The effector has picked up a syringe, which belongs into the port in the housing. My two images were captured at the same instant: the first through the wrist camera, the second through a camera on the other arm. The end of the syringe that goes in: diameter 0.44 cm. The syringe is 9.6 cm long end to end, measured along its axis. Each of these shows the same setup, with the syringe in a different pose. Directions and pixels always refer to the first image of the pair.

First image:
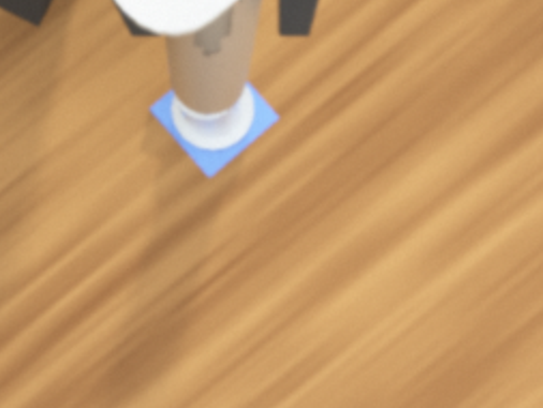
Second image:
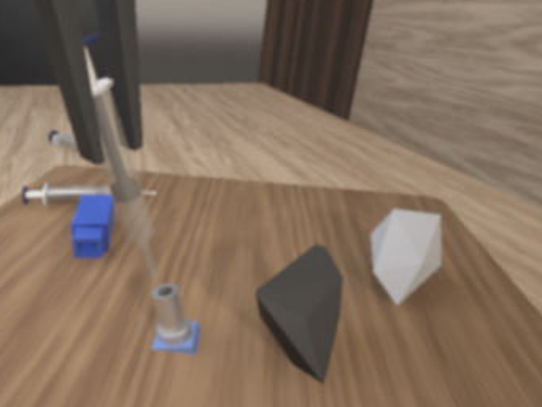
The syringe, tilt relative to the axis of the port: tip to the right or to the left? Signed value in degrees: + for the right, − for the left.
-4
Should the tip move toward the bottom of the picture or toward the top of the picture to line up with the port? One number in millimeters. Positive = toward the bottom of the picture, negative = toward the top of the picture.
-4.7
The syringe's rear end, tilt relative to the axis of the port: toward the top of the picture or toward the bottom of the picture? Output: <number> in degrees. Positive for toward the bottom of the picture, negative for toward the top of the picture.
0
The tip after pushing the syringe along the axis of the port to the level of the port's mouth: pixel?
[209, 112]
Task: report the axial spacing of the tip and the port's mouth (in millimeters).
6.0 mm

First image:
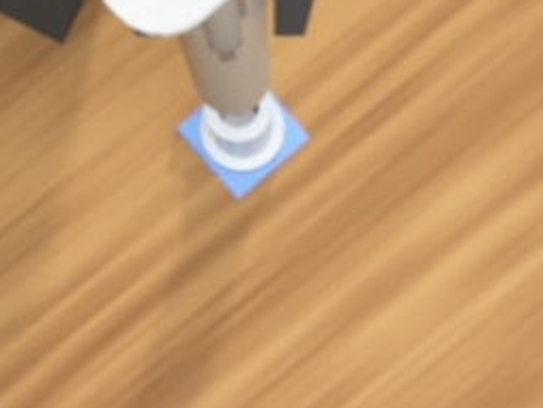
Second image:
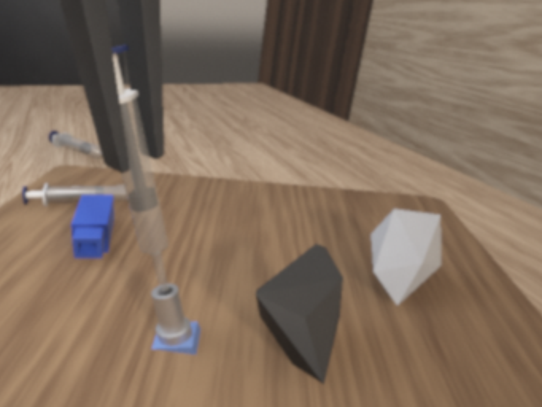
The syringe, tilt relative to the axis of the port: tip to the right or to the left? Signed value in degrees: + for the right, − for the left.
0
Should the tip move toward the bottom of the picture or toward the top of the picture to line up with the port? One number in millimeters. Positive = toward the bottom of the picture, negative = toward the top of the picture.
0.0
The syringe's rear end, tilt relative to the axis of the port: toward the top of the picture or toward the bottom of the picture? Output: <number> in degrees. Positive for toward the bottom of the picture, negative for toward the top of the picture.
0
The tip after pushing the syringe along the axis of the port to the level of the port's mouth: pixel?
[238, 107]
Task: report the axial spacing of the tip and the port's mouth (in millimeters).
1.2 mm

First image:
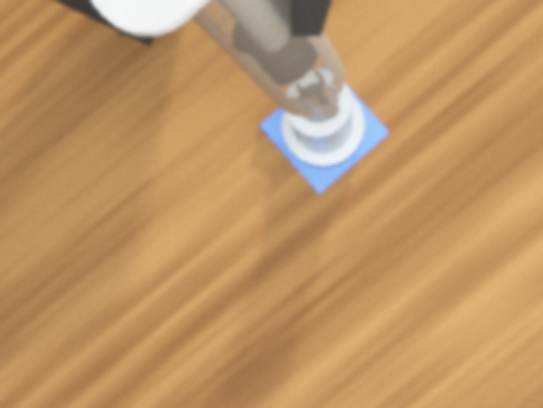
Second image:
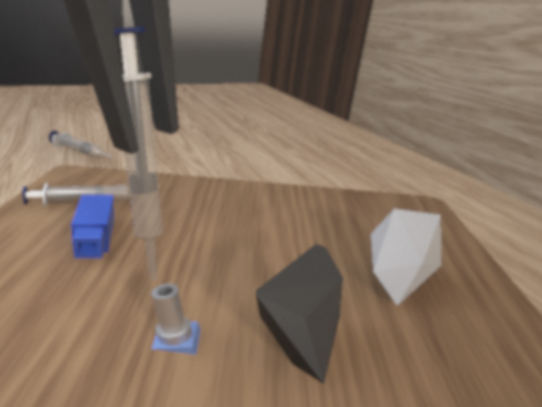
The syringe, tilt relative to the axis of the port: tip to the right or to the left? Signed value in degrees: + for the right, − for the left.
8
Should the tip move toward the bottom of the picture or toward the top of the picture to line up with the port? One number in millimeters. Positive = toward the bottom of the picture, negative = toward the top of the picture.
-2.6
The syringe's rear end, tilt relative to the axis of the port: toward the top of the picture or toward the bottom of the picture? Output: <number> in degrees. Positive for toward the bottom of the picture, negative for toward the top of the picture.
-1
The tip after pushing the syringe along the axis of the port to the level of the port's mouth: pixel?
[331, 117]
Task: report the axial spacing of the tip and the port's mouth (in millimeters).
6.8 mm

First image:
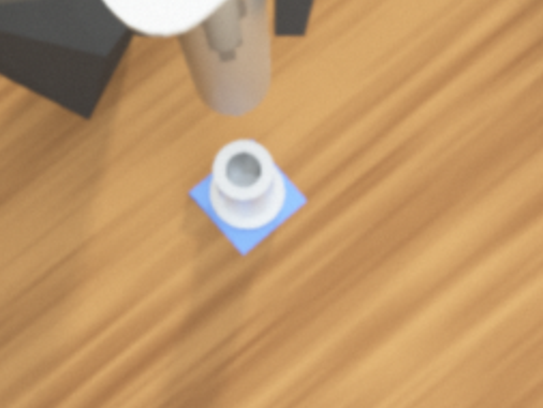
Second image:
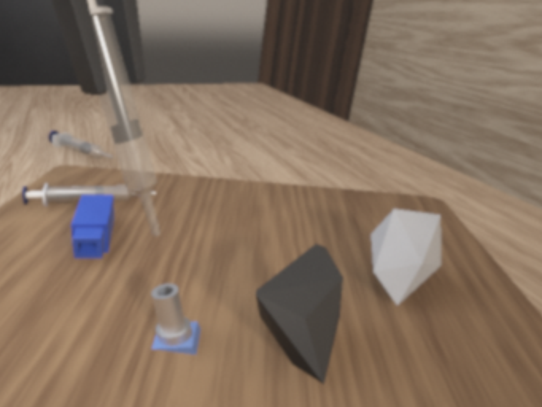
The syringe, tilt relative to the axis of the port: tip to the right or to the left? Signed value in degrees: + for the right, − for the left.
0
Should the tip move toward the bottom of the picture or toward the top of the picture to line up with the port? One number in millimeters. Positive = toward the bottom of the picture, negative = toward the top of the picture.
4.0
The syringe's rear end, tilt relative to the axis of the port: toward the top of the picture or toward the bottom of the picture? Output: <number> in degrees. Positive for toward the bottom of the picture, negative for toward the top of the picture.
6
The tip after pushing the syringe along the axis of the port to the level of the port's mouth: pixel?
[244, 150]
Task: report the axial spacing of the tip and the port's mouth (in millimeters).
28.2 mm

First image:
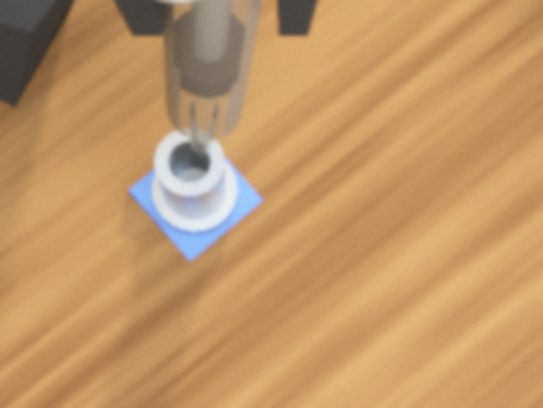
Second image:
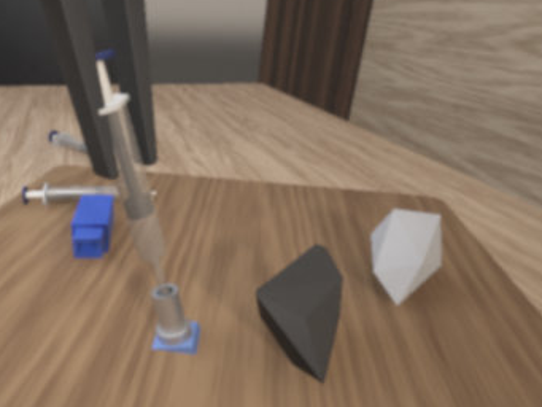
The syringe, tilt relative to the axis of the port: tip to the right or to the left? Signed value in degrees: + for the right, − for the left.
-3
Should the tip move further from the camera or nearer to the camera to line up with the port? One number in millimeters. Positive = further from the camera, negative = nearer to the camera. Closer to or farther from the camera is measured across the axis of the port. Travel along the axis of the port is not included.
-2.5
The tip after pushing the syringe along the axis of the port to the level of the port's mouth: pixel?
[201, 145]
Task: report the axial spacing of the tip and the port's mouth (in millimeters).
0.7 mm
